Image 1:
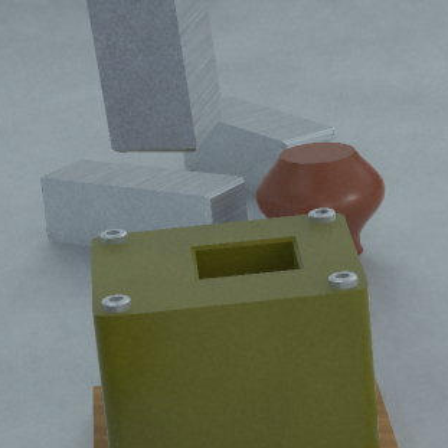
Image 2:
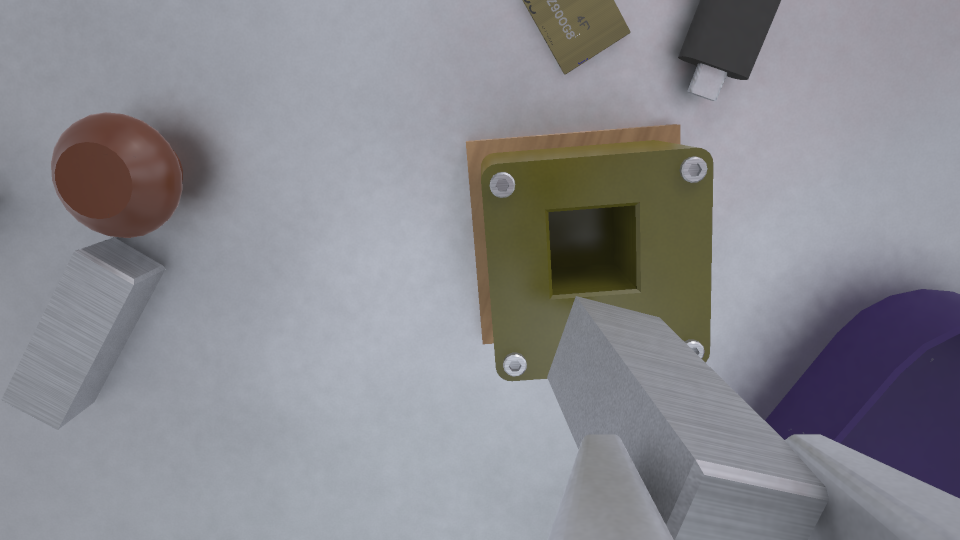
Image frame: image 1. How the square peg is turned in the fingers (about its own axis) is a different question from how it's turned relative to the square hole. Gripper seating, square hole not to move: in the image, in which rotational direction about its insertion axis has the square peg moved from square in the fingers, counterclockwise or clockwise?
Clockwise
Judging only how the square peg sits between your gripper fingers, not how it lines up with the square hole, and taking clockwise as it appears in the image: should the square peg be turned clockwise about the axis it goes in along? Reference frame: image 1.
No
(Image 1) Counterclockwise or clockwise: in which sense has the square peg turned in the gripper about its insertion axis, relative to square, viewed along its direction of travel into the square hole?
Clockwise
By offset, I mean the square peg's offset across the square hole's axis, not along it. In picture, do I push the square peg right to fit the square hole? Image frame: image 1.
Yes
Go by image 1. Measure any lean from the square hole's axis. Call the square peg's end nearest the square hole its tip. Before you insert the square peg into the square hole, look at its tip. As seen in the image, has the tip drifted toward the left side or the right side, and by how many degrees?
The right side, 3 degrees
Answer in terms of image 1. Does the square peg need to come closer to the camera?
Yes.
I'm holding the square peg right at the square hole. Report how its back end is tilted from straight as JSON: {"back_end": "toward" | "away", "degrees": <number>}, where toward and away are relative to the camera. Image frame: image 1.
{"back_end": "toward", "degrees": 5}
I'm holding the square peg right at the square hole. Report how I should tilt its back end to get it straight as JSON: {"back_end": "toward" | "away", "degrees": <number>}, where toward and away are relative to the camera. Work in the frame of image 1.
{"back_end": "away", "degrees": 5}
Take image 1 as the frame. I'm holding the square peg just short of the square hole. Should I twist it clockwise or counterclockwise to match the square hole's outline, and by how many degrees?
Counterclockwise, 21 degrees.
